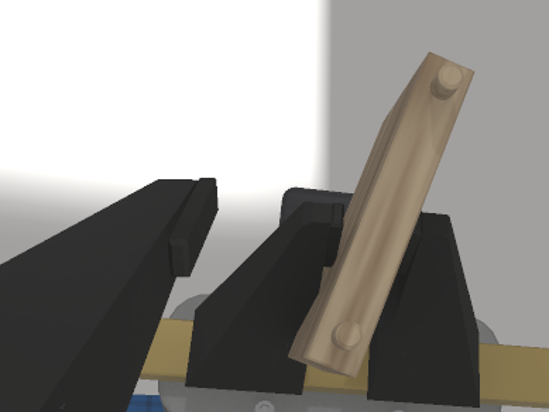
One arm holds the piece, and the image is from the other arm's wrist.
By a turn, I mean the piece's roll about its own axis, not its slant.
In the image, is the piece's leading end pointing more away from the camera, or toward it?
toward
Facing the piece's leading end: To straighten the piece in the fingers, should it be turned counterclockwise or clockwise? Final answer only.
counterclockwise
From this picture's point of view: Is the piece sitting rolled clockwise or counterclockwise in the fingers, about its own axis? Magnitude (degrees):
clockwise, 17°
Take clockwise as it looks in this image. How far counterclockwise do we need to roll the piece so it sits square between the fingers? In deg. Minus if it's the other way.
17
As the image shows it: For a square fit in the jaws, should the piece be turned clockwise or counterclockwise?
counterclockwise
